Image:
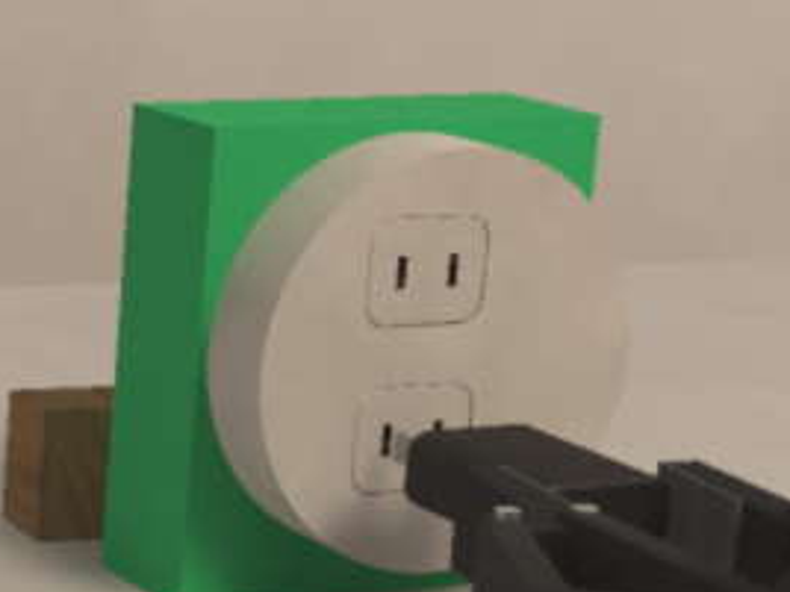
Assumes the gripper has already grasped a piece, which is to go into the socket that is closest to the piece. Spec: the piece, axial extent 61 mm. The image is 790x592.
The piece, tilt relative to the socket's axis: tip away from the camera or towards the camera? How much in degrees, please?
0.0°
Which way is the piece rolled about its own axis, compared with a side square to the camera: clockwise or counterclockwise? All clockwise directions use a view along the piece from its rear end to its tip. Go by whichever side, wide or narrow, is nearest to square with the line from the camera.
Counterclockwise
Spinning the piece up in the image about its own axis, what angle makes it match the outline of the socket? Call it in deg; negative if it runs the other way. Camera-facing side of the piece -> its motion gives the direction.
0.0
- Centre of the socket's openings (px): (411, 438)
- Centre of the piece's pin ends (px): (421, 443)
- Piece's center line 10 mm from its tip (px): (449, 455)
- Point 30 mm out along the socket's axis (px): (497, 474)
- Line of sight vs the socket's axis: 37.9°
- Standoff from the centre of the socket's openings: 3.5 mm
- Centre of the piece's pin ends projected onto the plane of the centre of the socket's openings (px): (411, 439)
